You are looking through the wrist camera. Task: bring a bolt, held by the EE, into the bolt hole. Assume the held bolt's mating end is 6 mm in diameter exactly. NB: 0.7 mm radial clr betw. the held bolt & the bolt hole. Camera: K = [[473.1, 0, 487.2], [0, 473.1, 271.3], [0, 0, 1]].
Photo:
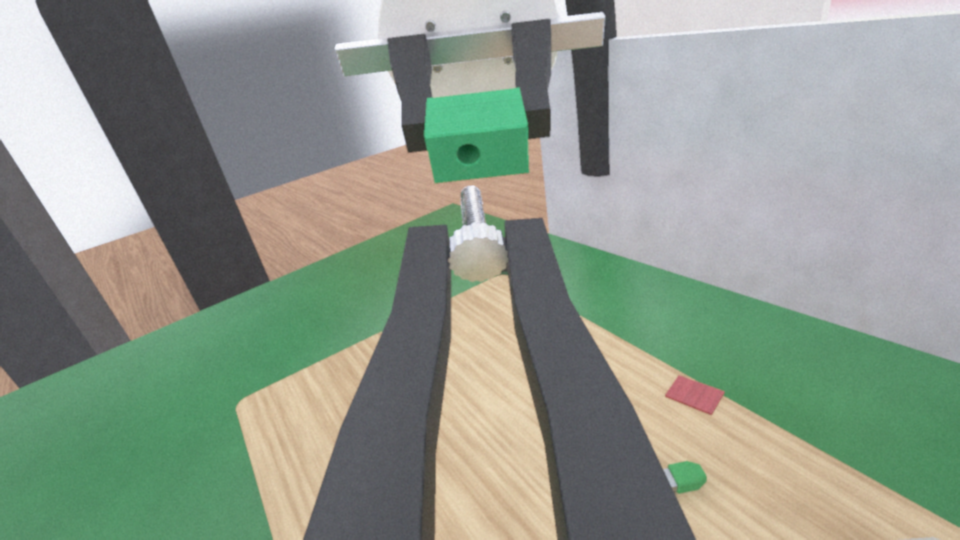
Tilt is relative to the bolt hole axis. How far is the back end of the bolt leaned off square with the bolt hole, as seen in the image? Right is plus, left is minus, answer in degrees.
2°
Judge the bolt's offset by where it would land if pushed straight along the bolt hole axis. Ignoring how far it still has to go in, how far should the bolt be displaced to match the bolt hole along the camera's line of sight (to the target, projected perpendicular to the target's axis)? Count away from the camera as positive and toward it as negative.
+3 mm
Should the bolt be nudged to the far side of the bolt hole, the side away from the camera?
Yes
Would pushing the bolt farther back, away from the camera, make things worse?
No
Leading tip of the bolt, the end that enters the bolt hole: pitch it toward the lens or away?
Toward the lens
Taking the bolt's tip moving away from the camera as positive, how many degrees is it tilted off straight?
2°
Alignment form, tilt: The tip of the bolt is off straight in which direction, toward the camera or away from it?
The tip is off straight by 2° away from the camera.
